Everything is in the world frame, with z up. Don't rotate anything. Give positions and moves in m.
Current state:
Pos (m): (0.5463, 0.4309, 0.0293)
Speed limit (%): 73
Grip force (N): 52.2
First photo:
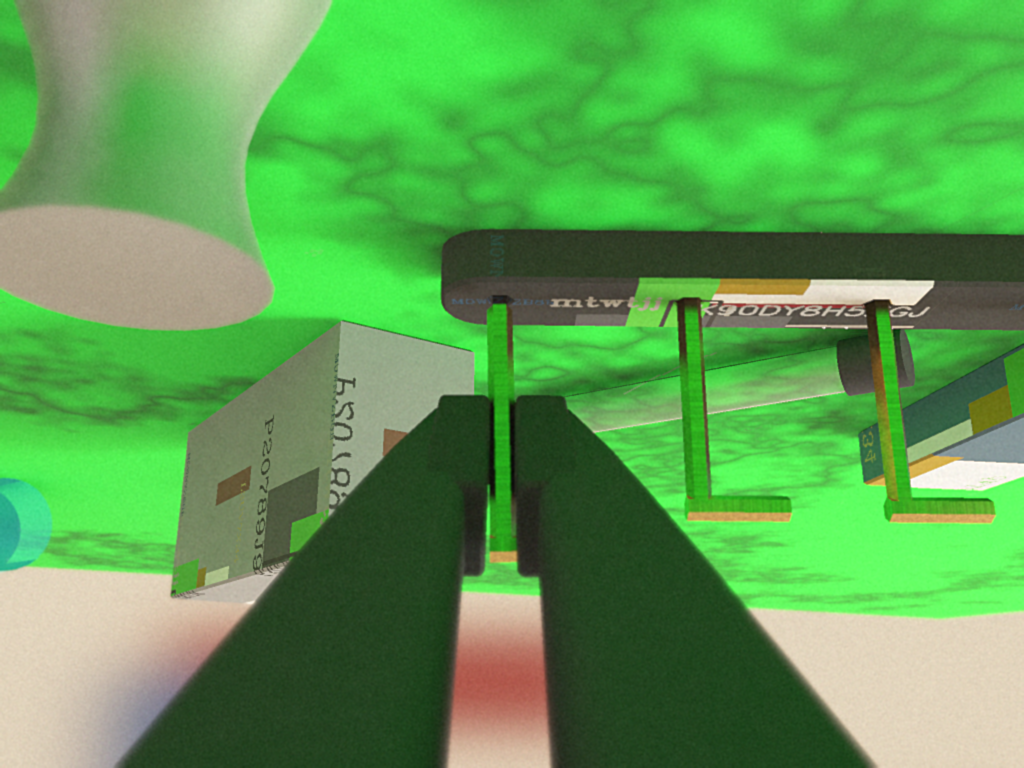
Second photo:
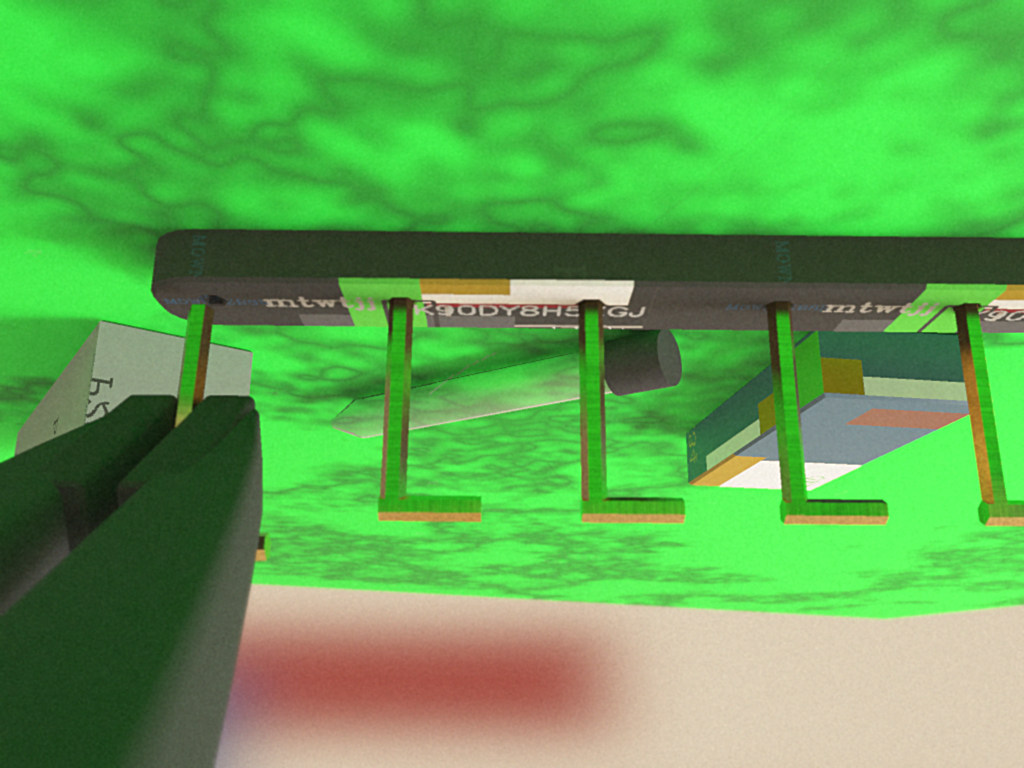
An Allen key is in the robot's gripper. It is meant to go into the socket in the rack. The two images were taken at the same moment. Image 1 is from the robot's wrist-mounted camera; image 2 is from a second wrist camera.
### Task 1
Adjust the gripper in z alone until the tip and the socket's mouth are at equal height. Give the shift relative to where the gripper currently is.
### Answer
(0.0000, 0.0000, -0.0031)
